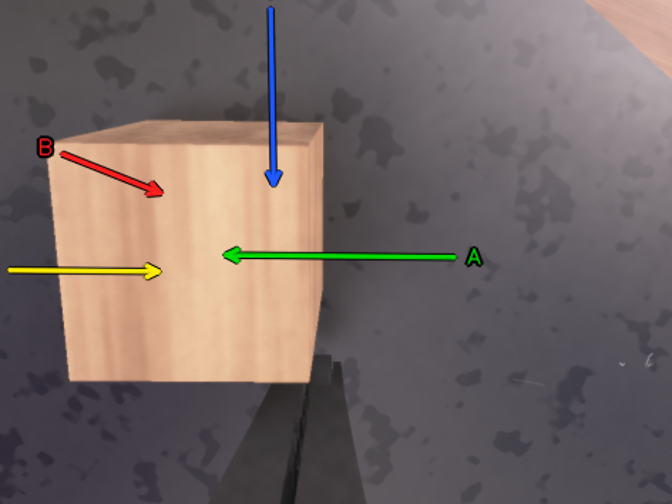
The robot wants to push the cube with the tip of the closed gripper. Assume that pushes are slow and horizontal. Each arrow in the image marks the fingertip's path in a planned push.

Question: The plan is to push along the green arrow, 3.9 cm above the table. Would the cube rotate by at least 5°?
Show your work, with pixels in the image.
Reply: The push goes from (454, 257) to (226, 255).
In the image, it goes mostly left.
The center of mass is at (215, 231). Projected to the push's height, it's at (195, 255).
The push's line passes through the center of mass.
Pushing left, through the center of mass, slides it with almost no turn.
Answer: No
